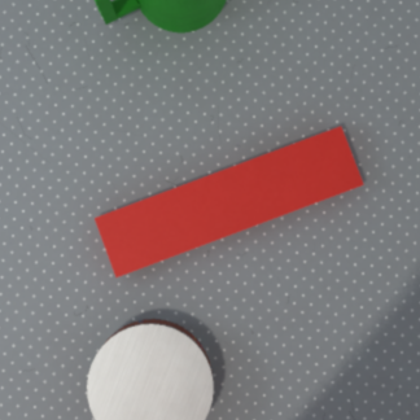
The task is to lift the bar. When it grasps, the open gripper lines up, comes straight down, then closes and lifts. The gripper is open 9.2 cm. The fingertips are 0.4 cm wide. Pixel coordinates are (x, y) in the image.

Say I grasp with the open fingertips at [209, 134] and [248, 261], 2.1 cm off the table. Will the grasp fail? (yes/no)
yes
